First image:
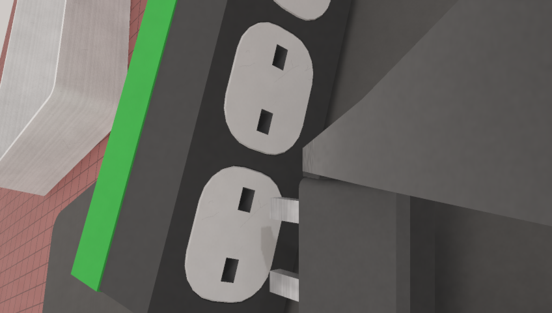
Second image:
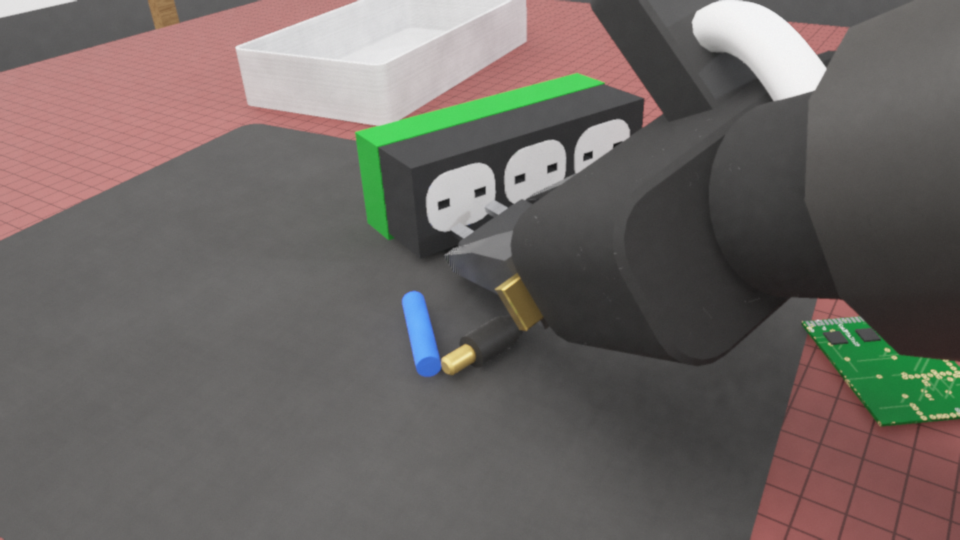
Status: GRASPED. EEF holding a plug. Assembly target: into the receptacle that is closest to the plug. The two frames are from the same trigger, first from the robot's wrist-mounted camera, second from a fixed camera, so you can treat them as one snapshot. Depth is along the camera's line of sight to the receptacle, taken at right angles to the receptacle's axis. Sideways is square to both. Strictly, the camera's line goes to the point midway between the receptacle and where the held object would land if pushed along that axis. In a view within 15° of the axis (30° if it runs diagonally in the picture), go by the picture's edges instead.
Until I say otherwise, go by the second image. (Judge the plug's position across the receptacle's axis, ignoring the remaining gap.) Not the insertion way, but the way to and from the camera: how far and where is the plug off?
5.0 mm too far from the camera
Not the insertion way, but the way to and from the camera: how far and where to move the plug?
5.0 mm closer to the camera
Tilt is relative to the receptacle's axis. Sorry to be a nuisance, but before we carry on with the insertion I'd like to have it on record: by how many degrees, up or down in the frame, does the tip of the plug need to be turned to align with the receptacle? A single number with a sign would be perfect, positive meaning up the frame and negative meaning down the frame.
+2°
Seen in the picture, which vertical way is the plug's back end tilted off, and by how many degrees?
Up, 2°
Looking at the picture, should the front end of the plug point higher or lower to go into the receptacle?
higher
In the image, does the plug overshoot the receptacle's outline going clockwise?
No.
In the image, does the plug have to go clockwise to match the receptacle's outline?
Yes.
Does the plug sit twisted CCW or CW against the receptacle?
It sits twisted 15° CCW.
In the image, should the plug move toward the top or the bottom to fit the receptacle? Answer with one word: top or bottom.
top
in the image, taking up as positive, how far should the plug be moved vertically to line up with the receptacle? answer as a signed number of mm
+5.3 mm
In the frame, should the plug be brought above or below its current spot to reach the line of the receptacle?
Above
